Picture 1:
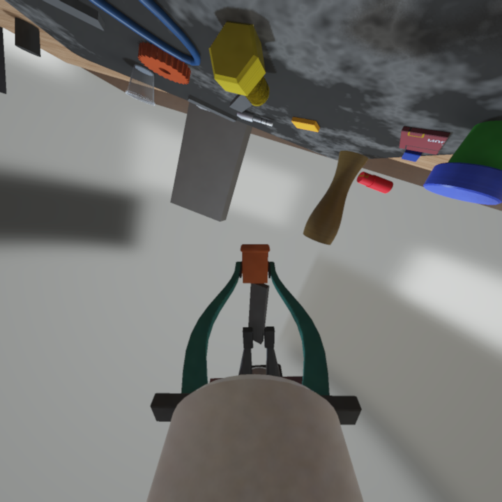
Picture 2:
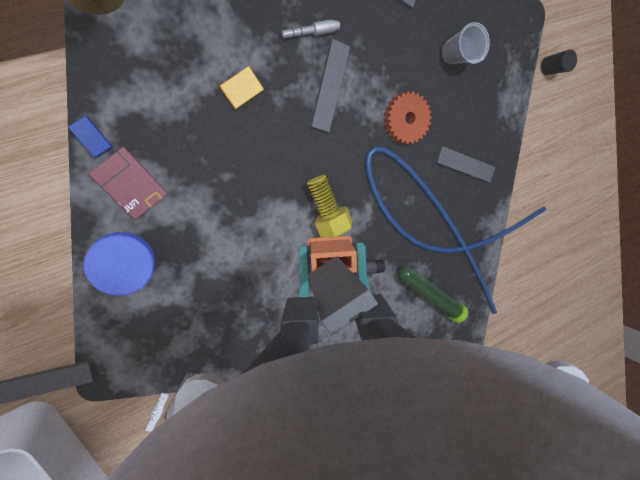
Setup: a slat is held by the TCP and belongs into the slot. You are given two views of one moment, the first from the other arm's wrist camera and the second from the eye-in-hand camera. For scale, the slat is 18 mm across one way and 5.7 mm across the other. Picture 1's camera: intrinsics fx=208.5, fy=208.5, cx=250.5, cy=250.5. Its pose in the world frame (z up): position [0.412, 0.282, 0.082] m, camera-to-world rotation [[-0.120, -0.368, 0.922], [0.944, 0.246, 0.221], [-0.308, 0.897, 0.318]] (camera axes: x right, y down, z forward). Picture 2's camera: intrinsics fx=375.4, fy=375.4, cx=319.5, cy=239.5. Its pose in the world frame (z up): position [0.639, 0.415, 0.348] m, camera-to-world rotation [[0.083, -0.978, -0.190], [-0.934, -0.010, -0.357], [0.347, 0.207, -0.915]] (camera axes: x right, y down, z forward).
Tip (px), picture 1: (260, 283)
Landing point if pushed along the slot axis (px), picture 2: (325, 268)
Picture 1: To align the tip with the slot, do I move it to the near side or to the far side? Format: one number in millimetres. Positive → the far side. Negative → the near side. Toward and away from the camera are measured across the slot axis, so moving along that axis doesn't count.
3
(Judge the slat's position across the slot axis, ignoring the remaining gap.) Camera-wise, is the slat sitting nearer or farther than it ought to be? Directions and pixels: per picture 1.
nearer
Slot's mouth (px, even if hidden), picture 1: (255, 280)
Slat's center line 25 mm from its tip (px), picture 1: (258, 303)
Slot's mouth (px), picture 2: (334, 263)
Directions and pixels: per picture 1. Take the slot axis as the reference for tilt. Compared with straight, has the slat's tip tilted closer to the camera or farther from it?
Closer to the camera.
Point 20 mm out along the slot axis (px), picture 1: (255, 297)
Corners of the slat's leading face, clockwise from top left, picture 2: (307, 274), (336, 255), (342, 264), (313, 283)
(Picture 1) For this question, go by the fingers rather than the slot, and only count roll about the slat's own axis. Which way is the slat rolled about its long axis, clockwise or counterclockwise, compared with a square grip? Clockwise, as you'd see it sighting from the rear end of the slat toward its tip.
Counterclockwise
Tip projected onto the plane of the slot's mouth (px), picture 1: (260, 281)
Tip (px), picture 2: (325, 269)
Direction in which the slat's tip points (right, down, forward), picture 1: [0.05, -0.89, -0.46]
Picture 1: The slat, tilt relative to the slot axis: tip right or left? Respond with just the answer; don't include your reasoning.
Right
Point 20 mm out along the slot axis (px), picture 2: (337, 273)
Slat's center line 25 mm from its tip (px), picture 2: (330, 279)
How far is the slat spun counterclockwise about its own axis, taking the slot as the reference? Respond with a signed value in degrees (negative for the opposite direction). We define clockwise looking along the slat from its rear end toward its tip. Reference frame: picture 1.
30
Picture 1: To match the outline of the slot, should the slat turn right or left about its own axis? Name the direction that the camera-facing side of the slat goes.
Right
